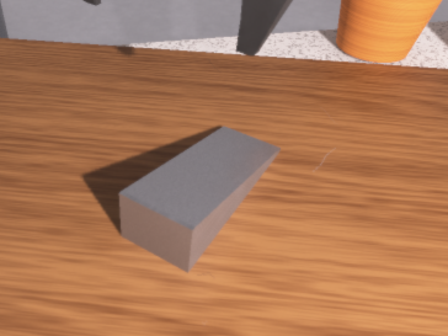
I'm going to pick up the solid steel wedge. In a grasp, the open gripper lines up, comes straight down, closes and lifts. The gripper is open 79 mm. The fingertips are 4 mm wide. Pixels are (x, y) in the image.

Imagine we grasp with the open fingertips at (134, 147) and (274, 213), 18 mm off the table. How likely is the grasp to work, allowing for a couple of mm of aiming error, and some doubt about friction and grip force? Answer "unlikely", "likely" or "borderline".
borderline
